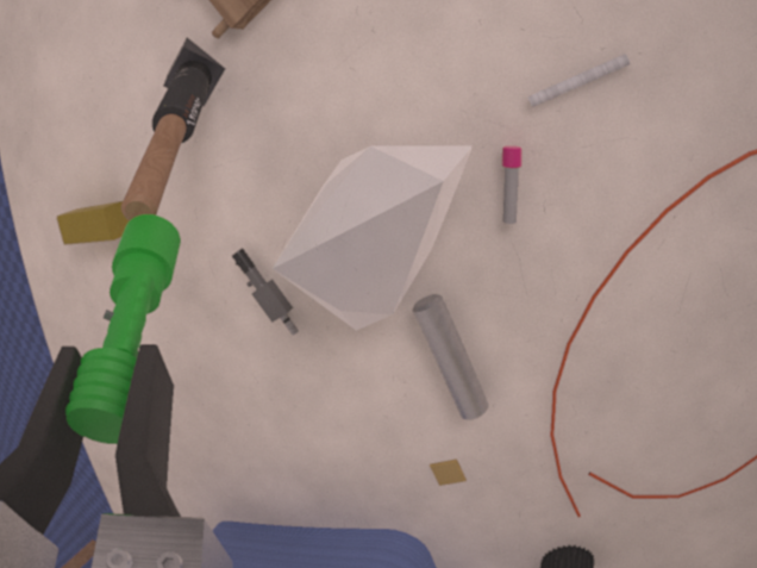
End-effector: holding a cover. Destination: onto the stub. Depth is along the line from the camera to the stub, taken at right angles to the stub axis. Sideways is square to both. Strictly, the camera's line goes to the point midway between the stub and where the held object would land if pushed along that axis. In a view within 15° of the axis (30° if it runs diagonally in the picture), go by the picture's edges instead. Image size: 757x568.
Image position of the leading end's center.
[152, 237]

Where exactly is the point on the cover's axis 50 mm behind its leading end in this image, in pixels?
[112, 375]

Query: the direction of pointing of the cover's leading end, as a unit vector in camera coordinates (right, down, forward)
[-0.03, -0.59, 0.81]

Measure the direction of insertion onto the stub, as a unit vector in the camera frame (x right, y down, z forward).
[-0.03, -0.59, 0.81]

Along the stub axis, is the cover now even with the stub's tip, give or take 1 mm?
Yes

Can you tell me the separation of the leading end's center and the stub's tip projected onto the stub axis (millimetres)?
0.1 mm

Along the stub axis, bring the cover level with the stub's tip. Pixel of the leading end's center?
[152, 237]

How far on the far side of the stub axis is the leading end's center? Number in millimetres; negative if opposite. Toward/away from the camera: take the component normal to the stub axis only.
+6.8

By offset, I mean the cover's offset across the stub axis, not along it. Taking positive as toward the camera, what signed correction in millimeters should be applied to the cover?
+6.8 mm

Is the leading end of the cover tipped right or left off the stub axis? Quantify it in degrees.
0 degrees

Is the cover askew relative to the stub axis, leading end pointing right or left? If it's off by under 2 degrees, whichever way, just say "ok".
ok

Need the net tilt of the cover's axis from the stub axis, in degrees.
0 degrees
